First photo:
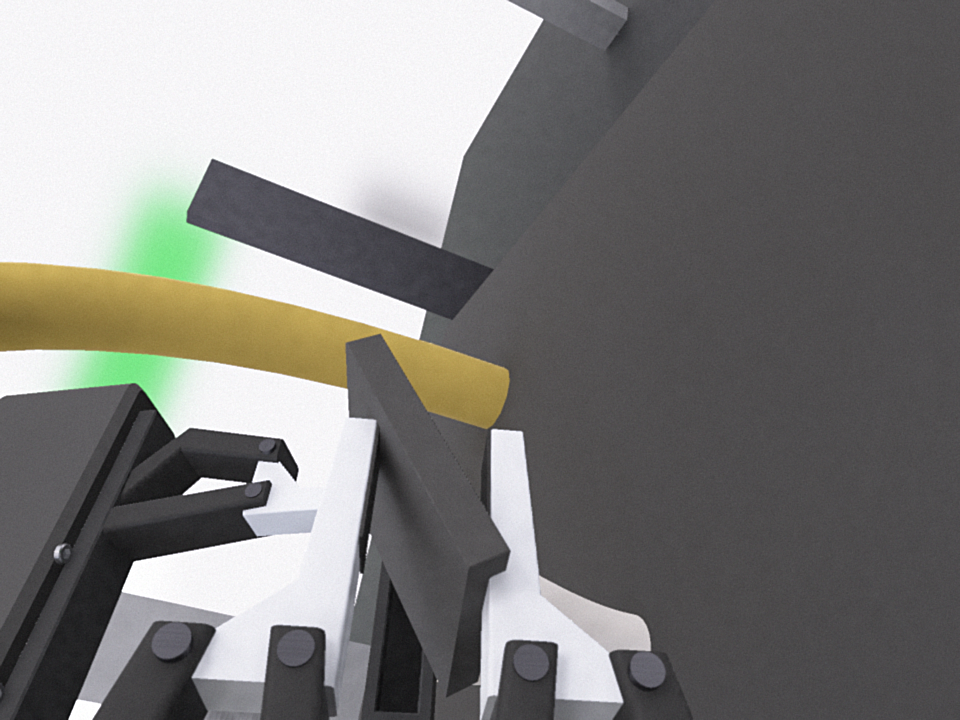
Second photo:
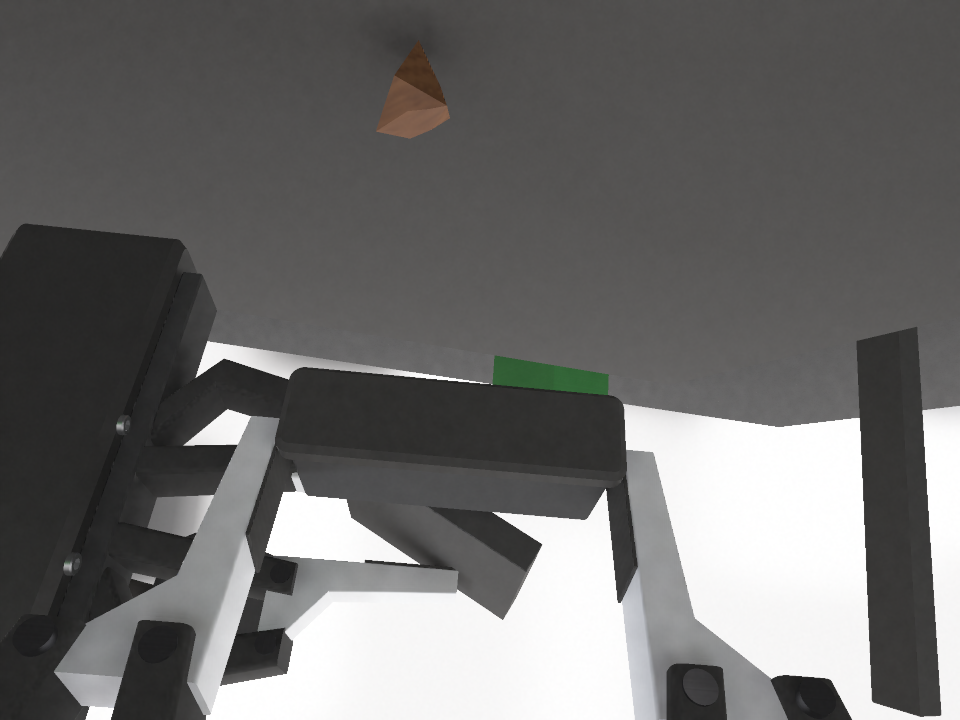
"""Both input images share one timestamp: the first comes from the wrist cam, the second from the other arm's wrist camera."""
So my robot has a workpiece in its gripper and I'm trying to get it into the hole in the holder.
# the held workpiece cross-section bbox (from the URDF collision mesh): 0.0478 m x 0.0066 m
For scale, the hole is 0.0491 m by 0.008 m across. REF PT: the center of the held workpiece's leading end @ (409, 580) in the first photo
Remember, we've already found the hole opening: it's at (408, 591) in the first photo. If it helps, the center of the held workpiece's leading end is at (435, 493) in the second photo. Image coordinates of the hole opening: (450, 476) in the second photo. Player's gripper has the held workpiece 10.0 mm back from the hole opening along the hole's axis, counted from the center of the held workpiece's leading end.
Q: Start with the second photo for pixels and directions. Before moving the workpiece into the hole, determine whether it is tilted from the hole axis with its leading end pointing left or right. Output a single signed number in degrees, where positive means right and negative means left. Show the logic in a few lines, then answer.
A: Leading end at (435, 493)
30 mm back along its center line: (432, 538)
If it were straight, that would be at (432, 538)
The difference has a component of 0.0 px right
At about 4.14 px/mm, that's 0.0 / 4.14 = 0.0 mm
Its tail end leans asin(0.0 / 30) = 0° that way
So: 0

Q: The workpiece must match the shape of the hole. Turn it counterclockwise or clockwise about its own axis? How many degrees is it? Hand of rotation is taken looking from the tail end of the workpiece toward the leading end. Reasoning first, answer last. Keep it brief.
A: Across its leading end, its midline runs from (342, 433) to (534, 557)
Matched to the hole, that would run from (318, 483) to (550, 503)
So it's rolled about 29° counterclockwise
So: clockwise, 29 degrees

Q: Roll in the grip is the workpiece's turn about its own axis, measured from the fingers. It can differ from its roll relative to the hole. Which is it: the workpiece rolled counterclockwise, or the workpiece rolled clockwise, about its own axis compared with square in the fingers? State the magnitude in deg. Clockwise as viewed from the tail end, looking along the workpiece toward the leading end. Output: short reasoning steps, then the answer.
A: Across its leading end, its midline runs from (342, 433) to (534, 557)
Square in the fingers, that would run from (318, 483) to (550, 503)
So it's rolled about 29° counterclockwise
So: counterclockwise, 29 degrees

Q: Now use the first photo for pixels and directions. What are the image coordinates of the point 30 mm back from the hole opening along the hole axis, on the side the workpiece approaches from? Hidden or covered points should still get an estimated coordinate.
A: (413, 512)

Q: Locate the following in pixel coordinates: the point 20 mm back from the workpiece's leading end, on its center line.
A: (412, 525)

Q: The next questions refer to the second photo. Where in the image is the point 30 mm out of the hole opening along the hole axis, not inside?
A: (445, 526)

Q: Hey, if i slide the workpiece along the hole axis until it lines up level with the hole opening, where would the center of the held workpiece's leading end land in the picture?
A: (435, 475)

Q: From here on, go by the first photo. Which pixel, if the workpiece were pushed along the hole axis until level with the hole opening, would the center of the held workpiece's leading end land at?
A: (407, 603)
